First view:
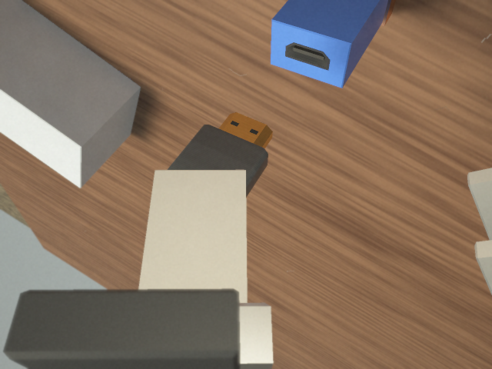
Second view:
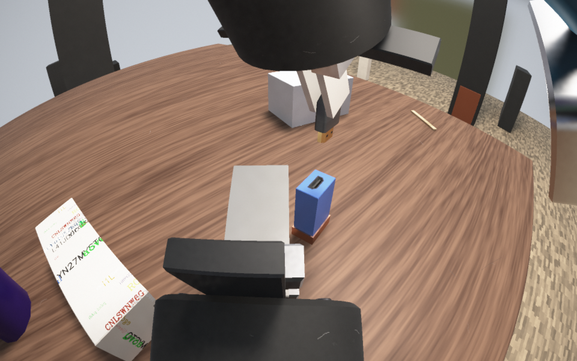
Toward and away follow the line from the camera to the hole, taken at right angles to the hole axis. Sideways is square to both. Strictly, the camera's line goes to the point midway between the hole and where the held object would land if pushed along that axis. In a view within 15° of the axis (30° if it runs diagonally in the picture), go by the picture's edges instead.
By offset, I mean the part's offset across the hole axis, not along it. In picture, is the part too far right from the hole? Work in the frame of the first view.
No
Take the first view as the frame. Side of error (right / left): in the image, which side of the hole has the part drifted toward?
Left
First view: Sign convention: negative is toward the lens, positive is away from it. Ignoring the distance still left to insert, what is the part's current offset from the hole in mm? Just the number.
-2
